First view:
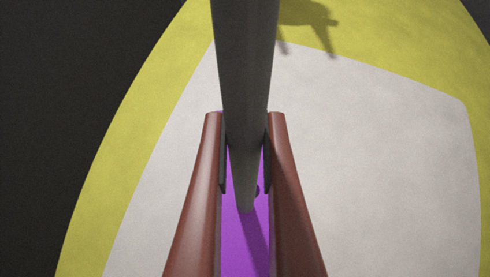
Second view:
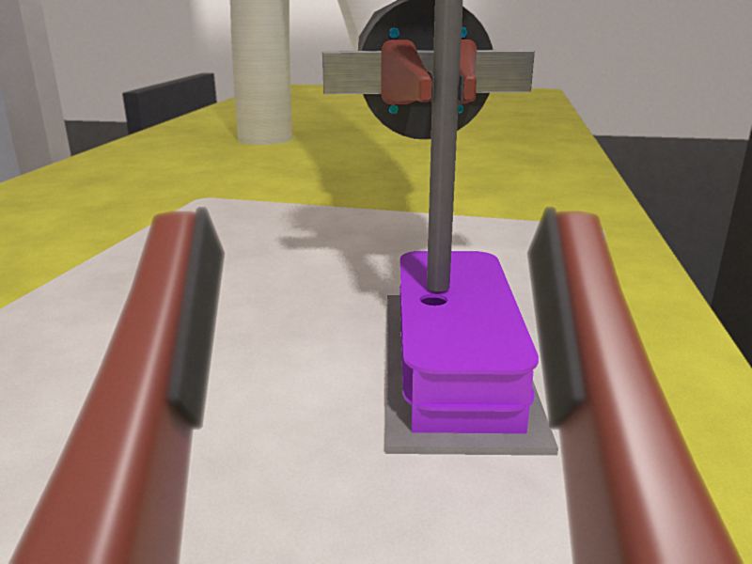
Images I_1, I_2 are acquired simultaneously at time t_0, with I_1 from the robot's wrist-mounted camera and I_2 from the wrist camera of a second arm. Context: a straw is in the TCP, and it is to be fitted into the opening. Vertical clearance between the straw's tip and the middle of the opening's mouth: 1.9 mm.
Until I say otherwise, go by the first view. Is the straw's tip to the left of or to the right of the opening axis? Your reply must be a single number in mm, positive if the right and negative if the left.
-3.3
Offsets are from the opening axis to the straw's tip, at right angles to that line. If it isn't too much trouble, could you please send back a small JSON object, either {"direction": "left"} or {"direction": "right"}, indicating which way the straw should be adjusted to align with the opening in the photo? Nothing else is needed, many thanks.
{"direction": "right"}
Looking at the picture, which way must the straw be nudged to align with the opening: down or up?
Up
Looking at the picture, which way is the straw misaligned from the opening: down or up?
Down
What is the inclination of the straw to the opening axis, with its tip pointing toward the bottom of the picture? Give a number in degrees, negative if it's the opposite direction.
0
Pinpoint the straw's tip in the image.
(244, 205)
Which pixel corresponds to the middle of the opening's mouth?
(250, 190)
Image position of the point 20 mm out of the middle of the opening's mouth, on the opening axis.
(250, 180)
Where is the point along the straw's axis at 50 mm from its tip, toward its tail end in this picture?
(244, 179)
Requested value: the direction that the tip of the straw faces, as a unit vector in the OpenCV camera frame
[0.00, 0.47, 0.88]
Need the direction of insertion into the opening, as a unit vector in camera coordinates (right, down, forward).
[0.00, 0.47, 0.88]
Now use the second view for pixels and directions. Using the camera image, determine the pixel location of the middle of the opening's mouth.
(433, 299)
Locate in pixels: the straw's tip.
(438, 286)
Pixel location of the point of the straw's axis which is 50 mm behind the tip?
(442, 182)
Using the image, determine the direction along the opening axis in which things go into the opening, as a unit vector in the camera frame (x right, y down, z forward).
[0.00, 0.92, 0.40]
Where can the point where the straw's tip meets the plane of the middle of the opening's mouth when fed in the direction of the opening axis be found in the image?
(438, 290)
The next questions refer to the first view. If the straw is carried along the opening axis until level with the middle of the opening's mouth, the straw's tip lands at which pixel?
(244, 205)
